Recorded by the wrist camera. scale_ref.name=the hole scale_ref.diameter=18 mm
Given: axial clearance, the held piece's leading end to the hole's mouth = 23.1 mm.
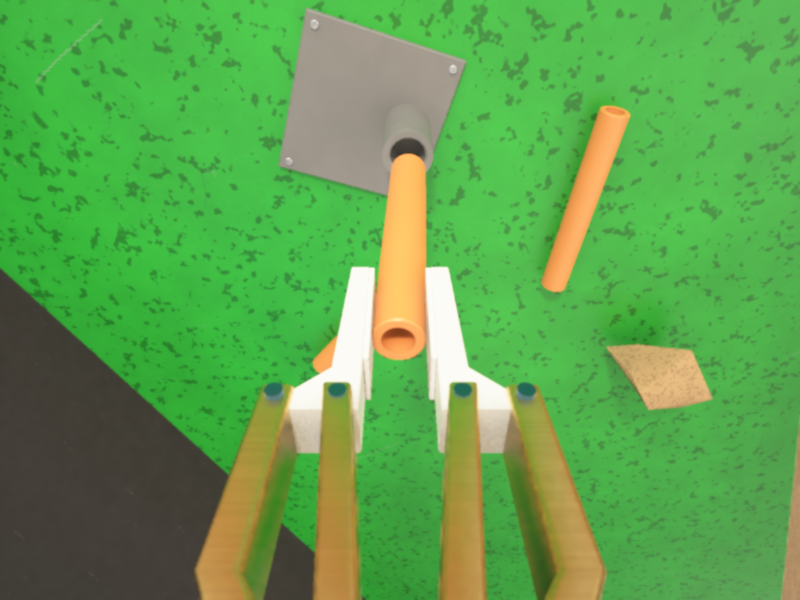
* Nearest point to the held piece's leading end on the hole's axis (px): x=408, y=177

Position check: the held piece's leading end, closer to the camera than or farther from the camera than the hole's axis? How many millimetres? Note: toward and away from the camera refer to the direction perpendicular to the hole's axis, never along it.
4 mm closer

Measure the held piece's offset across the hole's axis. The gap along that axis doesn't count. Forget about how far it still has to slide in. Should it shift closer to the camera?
No
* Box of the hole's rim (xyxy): [390, 139, 425, 172]
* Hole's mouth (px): x=407, y=156
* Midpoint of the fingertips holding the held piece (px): x=400, y=288

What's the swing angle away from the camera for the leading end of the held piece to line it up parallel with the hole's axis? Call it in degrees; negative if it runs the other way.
-3

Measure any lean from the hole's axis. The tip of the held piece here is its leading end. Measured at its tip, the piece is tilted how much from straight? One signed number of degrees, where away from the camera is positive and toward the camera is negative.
+3°
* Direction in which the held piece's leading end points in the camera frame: [0.04, -0.61, 0.79]
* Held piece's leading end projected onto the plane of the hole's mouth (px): x=407, y=149
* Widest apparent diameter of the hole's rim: 35 px
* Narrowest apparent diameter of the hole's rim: 33 px

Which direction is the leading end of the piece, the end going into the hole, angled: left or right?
right
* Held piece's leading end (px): x=408, y=170
